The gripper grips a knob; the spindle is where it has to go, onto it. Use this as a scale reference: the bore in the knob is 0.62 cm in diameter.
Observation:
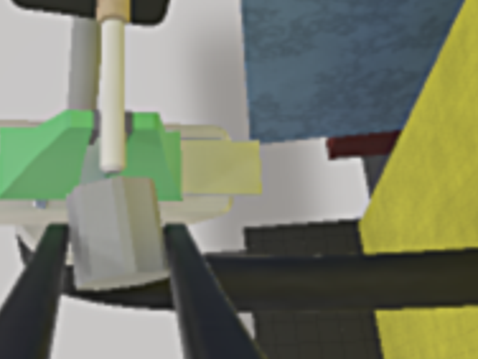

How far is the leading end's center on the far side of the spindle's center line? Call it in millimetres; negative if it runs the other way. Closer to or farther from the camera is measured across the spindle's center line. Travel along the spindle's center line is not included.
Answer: 2.6

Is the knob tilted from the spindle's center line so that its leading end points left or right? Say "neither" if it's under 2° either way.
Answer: Left

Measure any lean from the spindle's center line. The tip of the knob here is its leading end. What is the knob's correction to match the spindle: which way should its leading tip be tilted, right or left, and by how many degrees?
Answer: Right, 8.1 degrees
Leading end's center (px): [111, 190]
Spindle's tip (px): [112, 172]
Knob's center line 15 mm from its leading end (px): [120, 252]
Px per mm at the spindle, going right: 4.2
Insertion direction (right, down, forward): [0.00, -0.94, 0.34]
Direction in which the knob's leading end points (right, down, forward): [-0.14, -0.93, 0.34]
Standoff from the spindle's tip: 3.6 mm
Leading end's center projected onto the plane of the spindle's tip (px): [111, 175]
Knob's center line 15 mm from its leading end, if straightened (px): [111, 252]
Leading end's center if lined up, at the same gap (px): [112, 187]
